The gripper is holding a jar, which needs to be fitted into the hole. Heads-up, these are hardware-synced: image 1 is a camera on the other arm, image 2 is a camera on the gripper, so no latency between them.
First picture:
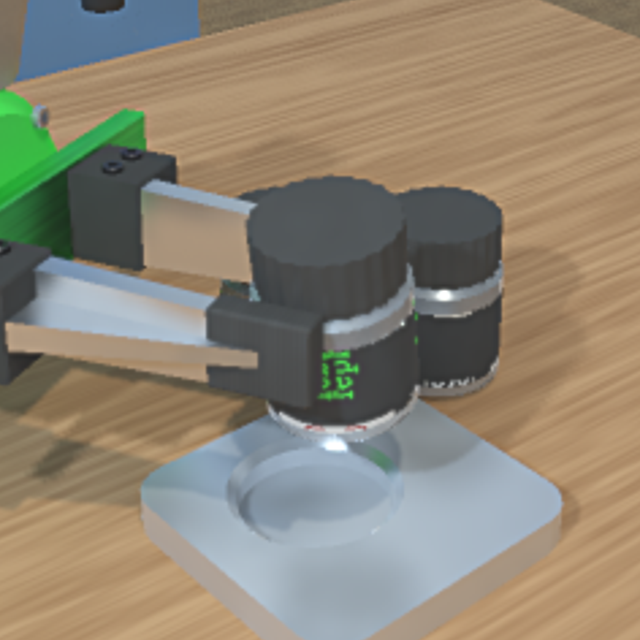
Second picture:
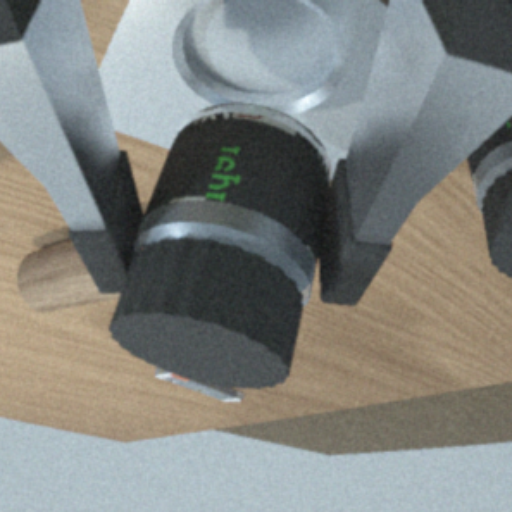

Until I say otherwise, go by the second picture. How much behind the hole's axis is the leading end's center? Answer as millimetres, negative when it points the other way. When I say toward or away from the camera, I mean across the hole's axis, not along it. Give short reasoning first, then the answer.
The second picture: leading end at [253, 155], hole at [259, 58]
The first picture: leading end at [343, 397], hole at [315, 488]
Let g be the gap along the axis, d the offset away from the second picture's camera, and s the offset to the right in the second picture
s ≈ 0.2 mm
In the second picture it looks 19.2 mm out along the axis: 0.59 g + 0.81 d = 19.2
In the first picture it looks 17.3 mm out along the axis: 0.78 g - 0.25 d + 0.57 s = 17.3
Solving: g = 24.0 mm, d = 6.2 mm
Answer: 6.2

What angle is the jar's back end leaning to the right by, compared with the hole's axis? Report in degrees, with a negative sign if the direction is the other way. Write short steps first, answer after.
Leading end at [253, 155]
30 mm back along its center line: [217, 286]
If it were straight, that would be at [241, 292]
The difference has a component of 25.1 px to the left
At about 6.2 px/mm, that's 25.1 / 6.2 = 4.0 mm
Its back end leans asin(4.0 / 30) = 8° that way, so its leading end points to the right
Answer: -8

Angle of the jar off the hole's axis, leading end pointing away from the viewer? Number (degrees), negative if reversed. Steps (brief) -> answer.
Leading end at [253, 155]
30 mm back along its center line: [217, 286]
If it were straight, that would be at [241, 292]
The difference has a component of 1.6 px toward the viewer
At about 2.71 px/mm, that's 1.6 / 2.71 = 0.6 mm
Its back end leans asin(0.6 / 30) = 1° that way, so its leading end points away from the viewer
Answer: 1

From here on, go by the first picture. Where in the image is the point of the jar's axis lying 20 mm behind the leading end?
[335, 317]

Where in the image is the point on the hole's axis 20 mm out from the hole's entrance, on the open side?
[313, 407]

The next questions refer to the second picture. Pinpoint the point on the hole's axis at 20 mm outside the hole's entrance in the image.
[255, 118]

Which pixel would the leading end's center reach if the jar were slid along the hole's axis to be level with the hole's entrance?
[258, 79]

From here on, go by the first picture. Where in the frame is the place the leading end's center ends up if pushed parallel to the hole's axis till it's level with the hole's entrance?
[344, 494]
